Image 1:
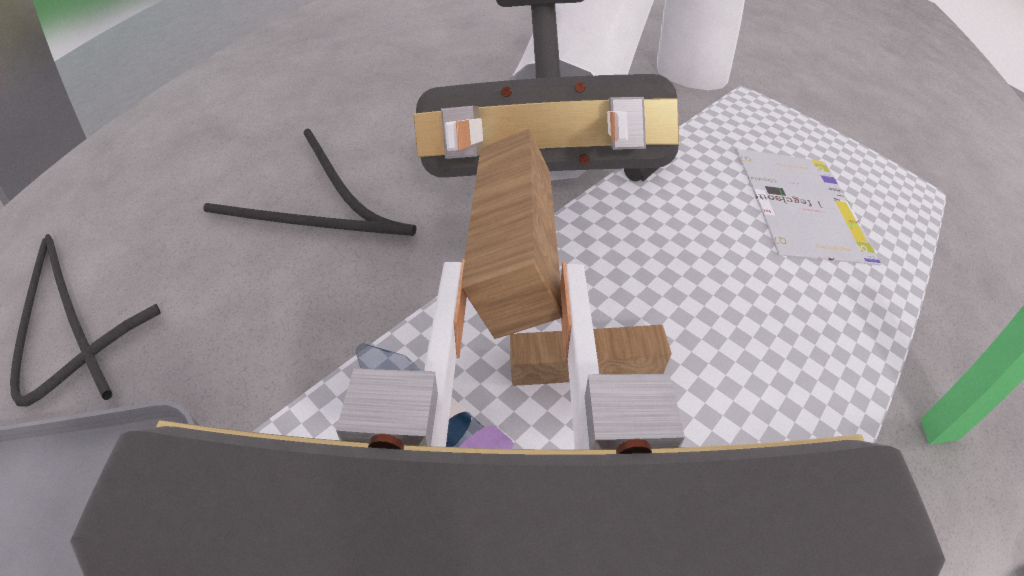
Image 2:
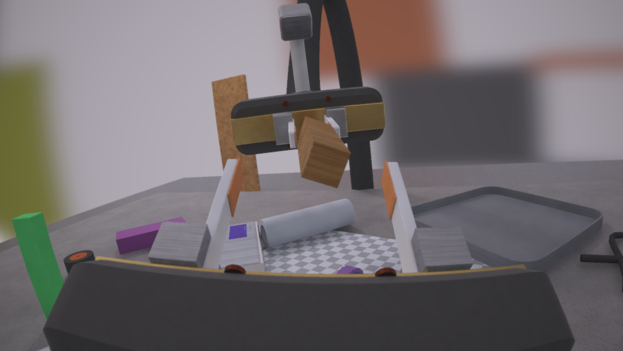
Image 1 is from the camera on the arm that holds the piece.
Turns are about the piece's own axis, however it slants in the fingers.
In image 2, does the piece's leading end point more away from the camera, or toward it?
Toward
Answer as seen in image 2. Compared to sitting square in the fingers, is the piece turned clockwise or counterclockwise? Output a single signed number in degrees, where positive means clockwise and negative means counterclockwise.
25
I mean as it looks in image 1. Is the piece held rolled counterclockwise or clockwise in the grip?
Counterclockwise
